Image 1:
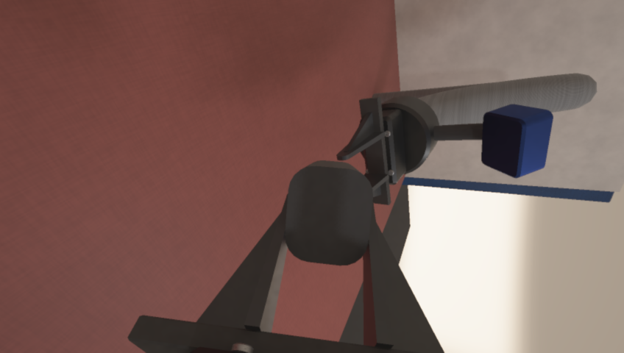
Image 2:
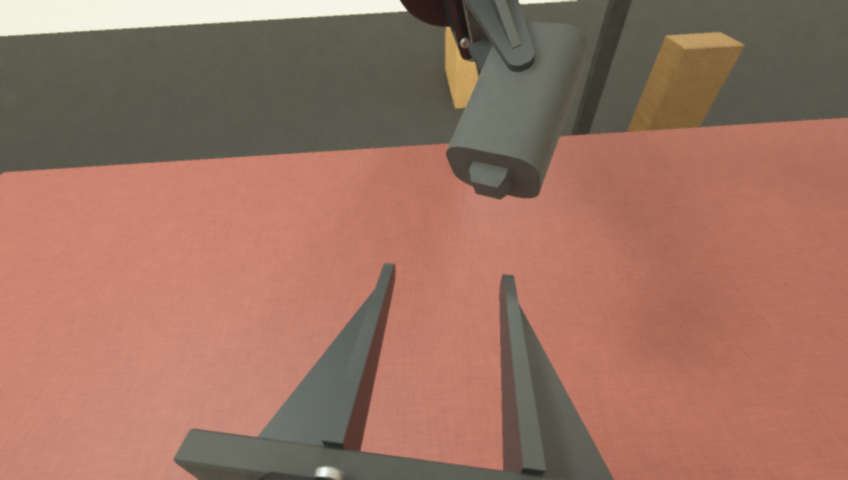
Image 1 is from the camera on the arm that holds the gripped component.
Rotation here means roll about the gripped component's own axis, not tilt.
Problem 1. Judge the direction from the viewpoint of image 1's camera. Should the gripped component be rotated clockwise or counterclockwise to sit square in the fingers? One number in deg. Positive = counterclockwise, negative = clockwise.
0
